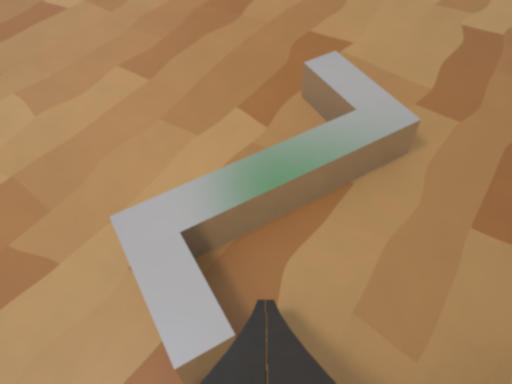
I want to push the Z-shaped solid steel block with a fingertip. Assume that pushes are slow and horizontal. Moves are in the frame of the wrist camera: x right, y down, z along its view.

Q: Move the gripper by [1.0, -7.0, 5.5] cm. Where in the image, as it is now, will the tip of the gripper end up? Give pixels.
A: [282, 151]

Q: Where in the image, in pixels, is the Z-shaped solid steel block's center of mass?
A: [277, 180]

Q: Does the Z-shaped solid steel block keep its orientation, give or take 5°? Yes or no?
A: Yes

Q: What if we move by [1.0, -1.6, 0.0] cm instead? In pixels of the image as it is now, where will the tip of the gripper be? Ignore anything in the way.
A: [290, 272]

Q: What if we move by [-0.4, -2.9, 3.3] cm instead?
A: [255, 232]
